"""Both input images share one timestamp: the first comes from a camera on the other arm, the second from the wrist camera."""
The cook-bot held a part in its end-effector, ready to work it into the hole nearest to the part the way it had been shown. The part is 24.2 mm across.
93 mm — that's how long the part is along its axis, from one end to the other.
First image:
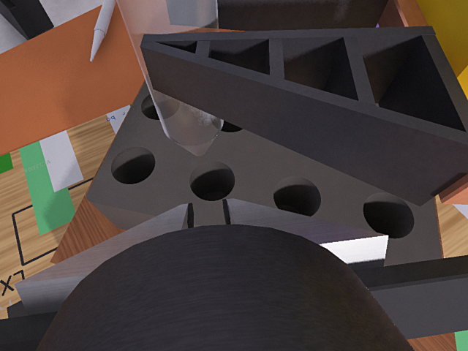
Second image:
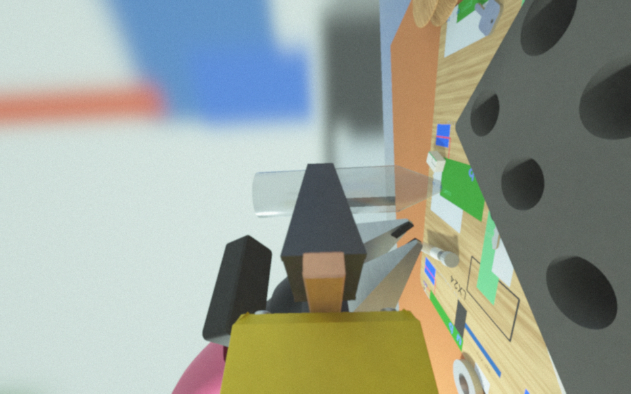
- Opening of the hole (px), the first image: (212, 180)
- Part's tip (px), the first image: (199, 150)
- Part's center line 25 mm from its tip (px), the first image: (191, 114)
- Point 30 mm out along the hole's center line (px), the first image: (208, 151)
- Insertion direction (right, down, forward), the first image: [0.01, 0.48, 0.87]
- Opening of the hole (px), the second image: (520, 183)
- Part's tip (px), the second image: (439, 186)
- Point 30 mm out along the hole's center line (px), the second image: (457, 185)
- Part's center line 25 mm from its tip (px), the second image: (389, 188)
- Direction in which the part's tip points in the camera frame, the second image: [1.00, -0.05, -0.06]
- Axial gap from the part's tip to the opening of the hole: 3.60 cm
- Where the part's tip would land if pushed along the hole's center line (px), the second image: (512, 183)
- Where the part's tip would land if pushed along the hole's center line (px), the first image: (205, 186)
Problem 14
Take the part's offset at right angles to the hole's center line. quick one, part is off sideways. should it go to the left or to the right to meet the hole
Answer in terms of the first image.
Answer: to the right
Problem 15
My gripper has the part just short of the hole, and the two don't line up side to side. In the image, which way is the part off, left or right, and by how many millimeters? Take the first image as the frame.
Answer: Left, 4.3 mm
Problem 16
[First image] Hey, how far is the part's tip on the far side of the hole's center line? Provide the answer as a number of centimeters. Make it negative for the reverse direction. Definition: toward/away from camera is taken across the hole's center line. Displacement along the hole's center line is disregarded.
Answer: -0.31
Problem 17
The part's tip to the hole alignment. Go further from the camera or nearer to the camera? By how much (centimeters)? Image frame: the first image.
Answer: 0.31 cm further
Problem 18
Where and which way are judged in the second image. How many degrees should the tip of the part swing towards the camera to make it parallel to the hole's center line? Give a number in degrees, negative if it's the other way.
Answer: -1.2
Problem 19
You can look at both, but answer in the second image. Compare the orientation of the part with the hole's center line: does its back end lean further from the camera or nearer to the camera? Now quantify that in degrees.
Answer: 1.2° further
